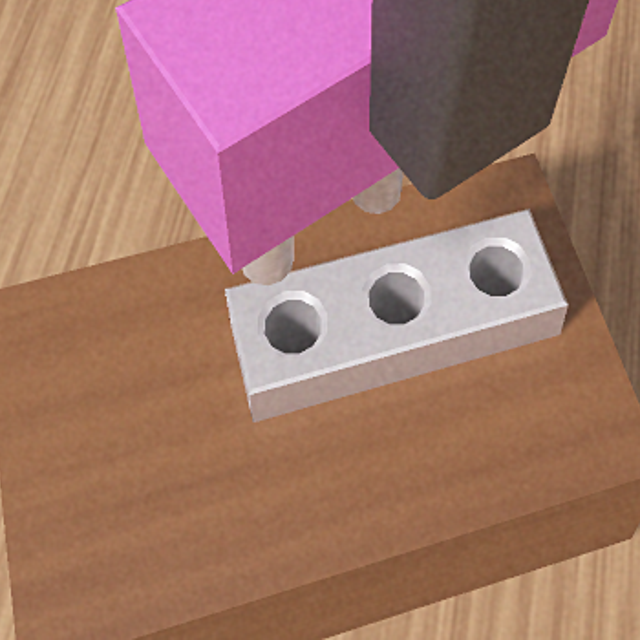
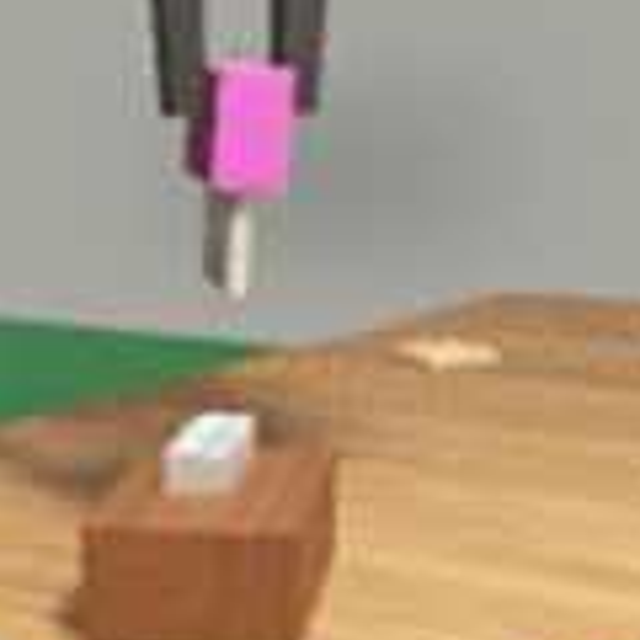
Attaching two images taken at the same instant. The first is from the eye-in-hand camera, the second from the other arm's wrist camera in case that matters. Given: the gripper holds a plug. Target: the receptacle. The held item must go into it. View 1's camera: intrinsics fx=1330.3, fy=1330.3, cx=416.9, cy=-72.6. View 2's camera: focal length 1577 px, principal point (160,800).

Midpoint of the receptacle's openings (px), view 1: (396,295)
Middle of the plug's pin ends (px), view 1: (375,190)
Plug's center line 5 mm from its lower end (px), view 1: (378,166)
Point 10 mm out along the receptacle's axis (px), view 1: (398,253)
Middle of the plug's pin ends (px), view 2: (222,283)
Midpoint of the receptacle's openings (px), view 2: (211,432)
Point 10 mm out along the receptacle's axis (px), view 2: (211,384)
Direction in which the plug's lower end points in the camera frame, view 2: [-0.06, 0.90, 0.43]
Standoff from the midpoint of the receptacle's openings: 3.04 cm
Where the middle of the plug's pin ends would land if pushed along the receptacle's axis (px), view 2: (222,436)
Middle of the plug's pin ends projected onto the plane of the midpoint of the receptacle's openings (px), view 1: (372,328)
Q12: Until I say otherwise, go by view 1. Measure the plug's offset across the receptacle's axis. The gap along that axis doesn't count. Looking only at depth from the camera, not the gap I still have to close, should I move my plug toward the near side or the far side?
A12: Toward the far side.
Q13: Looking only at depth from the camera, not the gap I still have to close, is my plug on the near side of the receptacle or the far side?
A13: It's on the near side.
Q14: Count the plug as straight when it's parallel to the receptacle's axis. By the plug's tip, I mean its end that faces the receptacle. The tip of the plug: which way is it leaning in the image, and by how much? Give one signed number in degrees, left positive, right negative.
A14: 2°
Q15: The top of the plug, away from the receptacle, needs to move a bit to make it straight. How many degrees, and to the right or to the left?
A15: 2° to the left
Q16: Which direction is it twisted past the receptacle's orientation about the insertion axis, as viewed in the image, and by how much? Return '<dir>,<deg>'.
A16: counterclockwise,19
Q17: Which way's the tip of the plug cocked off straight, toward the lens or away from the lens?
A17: Away
